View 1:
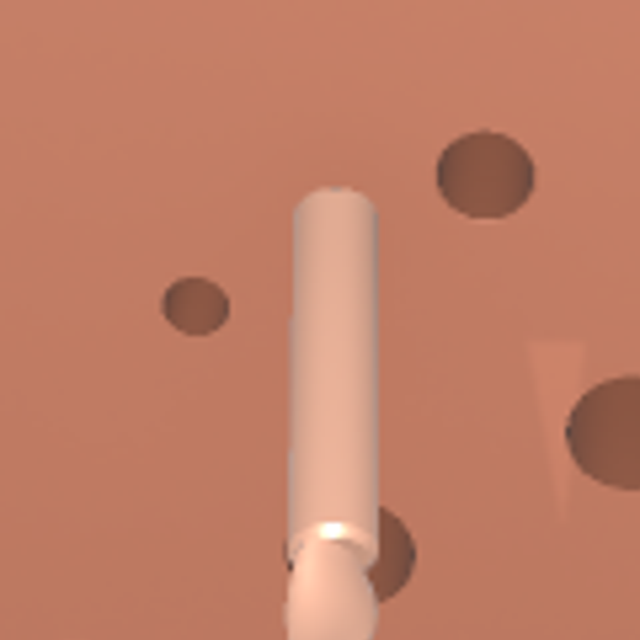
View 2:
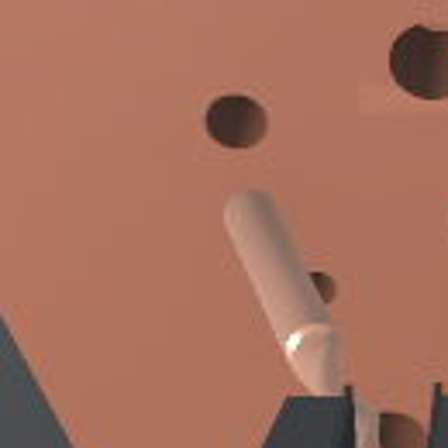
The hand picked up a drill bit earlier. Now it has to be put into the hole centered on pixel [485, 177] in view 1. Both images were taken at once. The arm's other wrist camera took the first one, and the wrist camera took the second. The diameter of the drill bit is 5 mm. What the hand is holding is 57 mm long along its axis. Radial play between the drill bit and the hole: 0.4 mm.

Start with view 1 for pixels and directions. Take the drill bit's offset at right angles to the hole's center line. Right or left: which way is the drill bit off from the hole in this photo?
It's off to the left.
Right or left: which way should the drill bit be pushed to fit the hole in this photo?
It should be pushed to the right.
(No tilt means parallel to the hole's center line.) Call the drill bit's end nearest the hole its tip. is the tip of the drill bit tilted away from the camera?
no
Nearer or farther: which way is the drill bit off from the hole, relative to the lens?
Farther
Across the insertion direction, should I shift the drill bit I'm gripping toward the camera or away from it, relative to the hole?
I should shift it toward the camera.
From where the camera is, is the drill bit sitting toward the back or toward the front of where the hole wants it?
back
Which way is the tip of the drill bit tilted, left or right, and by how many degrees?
Left, 6.4 degrees
